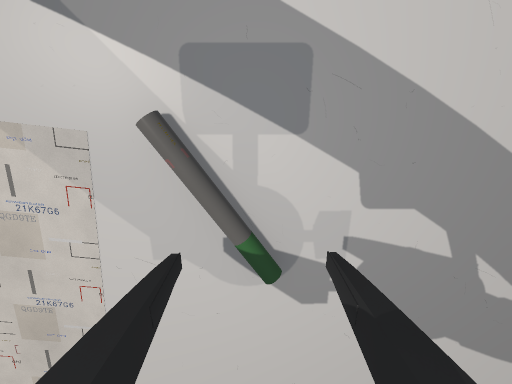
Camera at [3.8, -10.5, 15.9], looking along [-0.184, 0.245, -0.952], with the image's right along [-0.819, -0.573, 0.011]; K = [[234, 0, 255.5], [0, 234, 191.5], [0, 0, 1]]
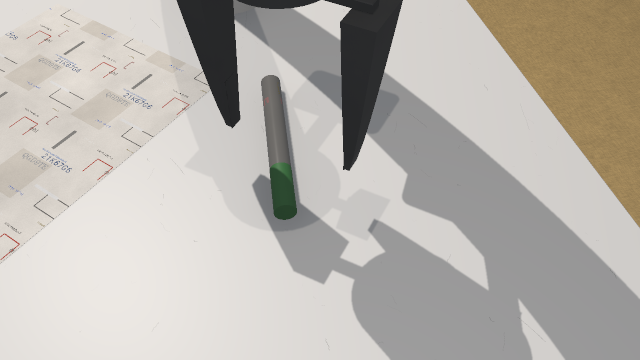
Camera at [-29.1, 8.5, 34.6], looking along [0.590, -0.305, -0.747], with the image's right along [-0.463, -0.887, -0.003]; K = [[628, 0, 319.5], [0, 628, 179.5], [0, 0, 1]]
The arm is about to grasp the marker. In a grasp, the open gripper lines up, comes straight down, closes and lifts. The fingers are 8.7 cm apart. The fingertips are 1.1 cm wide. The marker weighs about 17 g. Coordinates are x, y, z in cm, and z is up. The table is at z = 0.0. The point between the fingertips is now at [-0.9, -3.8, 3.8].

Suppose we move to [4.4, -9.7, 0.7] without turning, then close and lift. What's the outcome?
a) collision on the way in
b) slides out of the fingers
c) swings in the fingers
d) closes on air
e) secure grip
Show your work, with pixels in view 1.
Open fingertips: [167, 121] and [307, 121]
Their height above the table: 0.7 cm
Way in: a finger hits the marker at [157, 129].
Answer: a
